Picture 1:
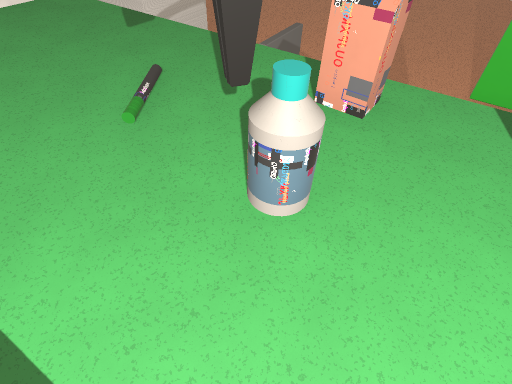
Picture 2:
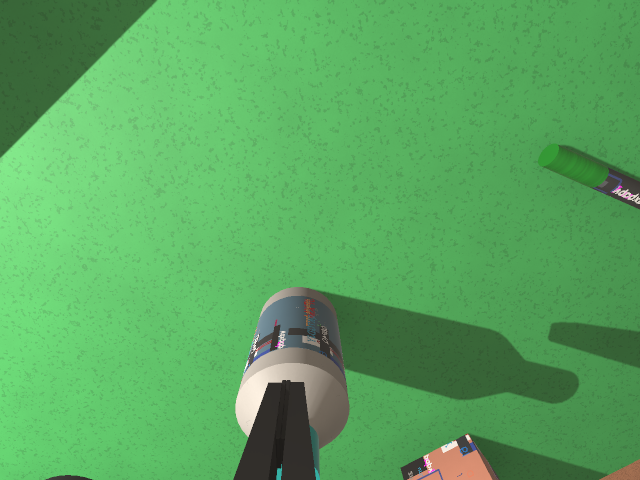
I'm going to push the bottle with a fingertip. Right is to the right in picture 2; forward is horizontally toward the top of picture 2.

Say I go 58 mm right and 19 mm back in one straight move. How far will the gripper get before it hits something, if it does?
All the way
